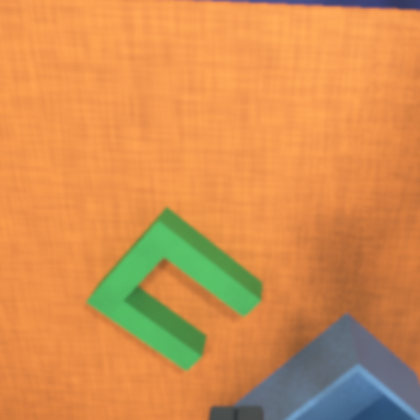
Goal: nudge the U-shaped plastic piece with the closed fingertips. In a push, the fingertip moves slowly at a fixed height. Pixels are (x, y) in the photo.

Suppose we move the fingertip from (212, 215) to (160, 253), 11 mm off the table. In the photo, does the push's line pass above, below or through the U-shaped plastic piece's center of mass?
Above it

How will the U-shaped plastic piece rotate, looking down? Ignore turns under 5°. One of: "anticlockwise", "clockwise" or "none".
anticlockwise
